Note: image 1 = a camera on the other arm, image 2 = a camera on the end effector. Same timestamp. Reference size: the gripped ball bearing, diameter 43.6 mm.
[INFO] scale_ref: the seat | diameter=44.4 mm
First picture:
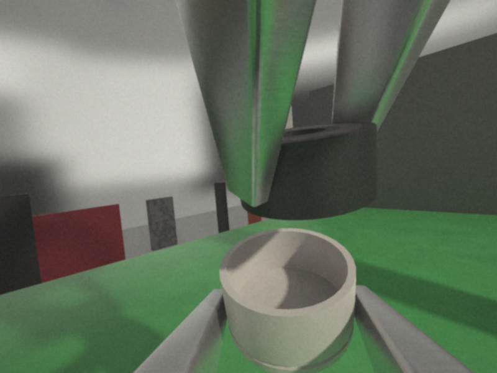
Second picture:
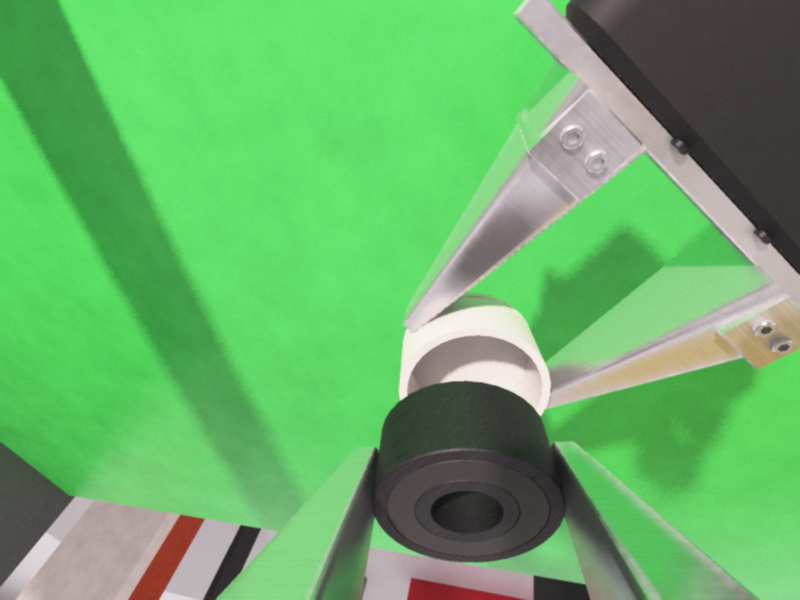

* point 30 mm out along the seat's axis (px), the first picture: (279, 188)
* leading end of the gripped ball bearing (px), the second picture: (462, 441)
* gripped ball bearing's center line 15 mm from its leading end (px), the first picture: (301, 148)
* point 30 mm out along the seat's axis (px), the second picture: (485, 463)
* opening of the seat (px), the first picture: (285, 262)

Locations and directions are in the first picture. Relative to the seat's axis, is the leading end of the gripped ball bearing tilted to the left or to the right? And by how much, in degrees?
3.0° right

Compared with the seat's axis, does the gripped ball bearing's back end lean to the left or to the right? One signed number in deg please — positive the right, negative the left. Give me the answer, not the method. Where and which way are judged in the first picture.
-3.0
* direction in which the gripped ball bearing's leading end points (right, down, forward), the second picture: [0.07, -0.53, 0.85]
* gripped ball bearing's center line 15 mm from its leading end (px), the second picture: (465, 492)
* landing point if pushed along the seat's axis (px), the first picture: (307, 261)
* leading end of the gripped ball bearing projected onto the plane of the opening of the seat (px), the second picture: (455, 379)
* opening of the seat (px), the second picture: (473, 392)
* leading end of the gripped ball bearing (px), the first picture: (305, 193)

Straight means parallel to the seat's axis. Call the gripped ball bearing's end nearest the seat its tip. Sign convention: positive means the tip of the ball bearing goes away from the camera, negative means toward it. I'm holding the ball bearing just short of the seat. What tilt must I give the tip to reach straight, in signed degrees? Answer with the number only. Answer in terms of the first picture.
5.0

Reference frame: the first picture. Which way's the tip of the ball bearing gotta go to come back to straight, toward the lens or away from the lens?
Away

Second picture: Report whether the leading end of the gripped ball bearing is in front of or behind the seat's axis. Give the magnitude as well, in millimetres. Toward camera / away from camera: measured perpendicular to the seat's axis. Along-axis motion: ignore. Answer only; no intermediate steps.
6 mm in front

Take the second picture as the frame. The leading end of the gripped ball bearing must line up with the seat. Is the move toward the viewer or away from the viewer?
away

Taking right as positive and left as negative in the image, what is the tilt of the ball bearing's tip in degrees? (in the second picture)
2.1°

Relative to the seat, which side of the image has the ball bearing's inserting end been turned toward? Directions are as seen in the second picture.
Right

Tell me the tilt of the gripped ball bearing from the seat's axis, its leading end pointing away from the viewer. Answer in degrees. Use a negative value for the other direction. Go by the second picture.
-5.4

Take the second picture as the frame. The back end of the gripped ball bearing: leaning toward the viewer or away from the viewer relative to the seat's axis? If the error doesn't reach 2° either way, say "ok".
away
